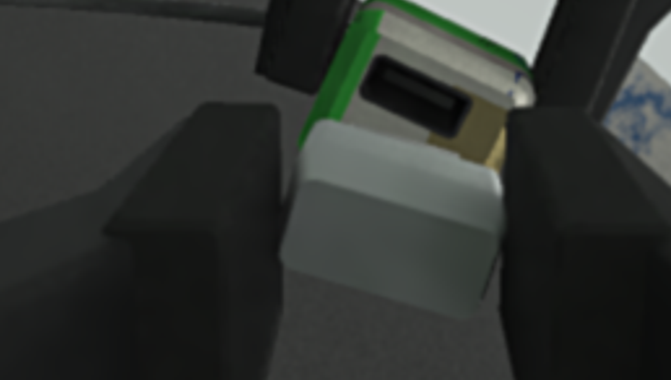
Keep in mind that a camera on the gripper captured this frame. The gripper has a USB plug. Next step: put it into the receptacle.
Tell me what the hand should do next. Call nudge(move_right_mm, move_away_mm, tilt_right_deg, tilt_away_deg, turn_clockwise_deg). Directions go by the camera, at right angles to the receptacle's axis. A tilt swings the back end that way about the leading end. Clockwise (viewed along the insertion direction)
nudge(0.1, 0.0, -2, 5, 8)
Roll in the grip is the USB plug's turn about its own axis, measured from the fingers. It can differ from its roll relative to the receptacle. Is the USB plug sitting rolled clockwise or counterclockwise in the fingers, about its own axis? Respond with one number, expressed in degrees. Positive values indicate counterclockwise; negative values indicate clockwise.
-16
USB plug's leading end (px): [400, 157]
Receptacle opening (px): [415, 96]
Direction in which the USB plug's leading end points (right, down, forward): [0.00, -0.23, 0.97]
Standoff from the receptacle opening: 25 mm
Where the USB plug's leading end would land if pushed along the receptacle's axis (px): [414, 97]
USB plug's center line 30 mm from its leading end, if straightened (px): [373, 267]
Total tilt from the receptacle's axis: 5°
